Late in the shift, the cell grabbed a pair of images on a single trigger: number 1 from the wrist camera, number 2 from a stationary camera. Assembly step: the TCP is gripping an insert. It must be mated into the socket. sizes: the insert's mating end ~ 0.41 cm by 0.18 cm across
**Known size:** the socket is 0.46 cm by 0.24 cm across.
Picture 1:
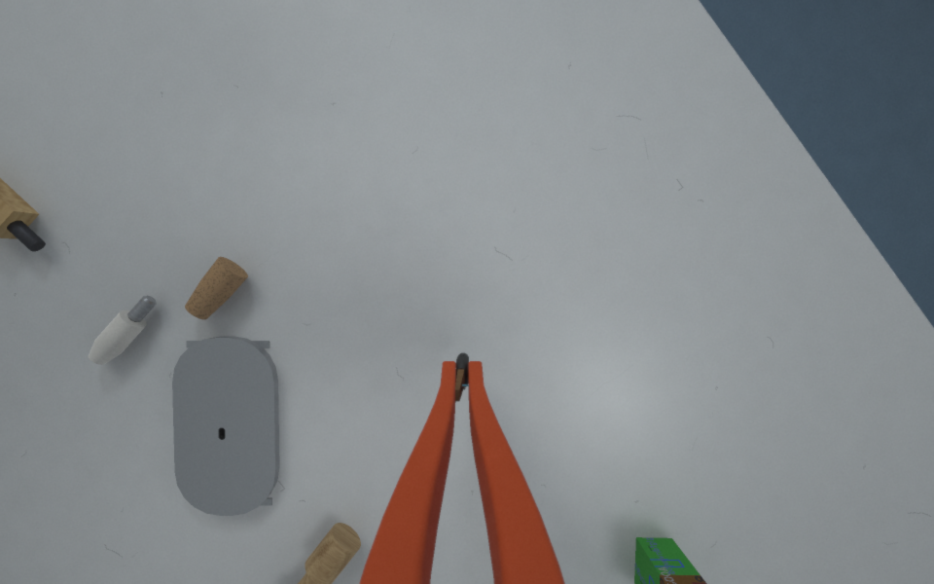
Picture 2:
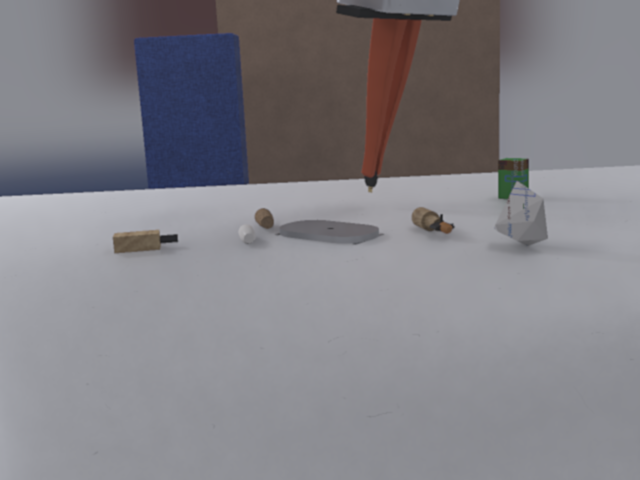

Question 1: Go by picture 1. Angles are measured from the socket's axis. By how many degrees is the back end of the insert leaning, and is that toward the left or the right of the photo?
4.5°, toward the left.

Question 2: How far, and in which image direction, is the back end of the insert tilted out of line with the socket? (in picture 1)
4.5° to the left

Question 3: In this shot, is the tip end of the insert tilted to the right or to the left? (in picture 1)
It's tilted to the right.

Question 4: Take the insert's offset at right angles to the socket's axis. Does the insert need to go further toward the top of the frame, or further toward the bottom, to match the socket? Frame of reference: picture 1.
Further toward the bottom

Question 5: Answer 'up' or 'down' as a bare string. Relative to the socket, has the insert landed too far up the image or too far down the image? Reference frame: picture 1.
up

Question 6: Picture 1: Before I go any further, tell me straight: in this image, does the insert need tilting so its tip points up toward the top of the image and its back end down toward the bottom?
No

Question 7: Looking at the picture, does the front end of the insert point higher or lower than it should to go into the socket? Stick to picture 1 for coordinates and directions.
higher

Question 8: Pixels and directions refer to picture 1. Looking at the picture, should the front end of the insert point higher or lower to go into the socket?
lower

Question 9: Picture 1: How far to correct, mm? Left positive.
99.3 mm

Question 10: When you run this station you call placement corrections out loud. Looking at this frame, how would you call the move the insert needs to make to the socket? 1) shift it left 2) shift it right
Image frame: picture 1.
1

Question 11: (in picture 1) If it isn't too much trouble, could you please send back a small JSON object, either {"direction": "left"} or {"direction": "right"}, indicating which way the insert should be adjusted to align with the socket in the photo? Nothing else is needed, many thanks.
{"direction": "left"}
